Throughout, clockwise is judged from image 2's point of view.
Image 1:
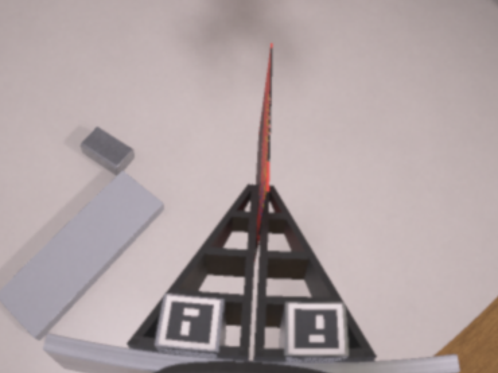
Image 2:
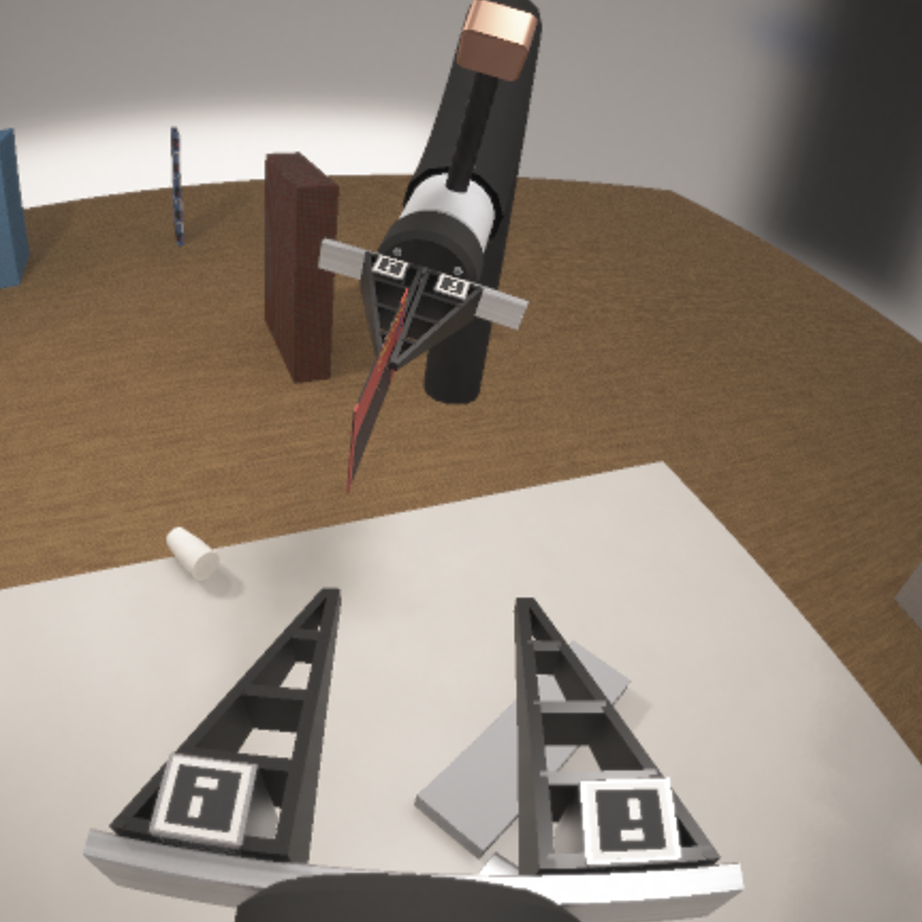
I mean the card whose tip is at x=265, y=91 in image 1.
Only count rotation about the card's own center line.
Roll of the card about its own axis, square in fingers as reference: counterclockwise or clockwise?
counterclockwise
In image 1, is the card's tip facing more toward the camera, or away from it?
away
